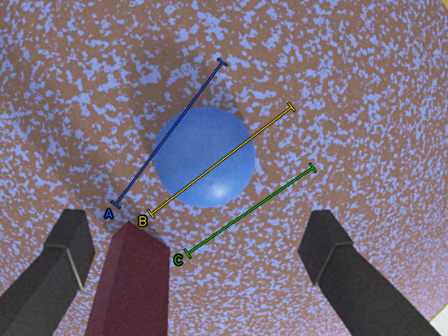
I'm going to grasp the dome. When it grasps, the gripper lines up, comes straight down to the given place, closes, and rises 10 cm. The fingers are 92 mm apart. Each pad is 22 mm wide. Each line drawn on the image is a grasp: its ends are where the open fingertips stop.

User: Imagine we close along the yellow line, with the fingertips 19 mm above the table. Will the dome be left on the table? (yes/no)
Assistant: yes
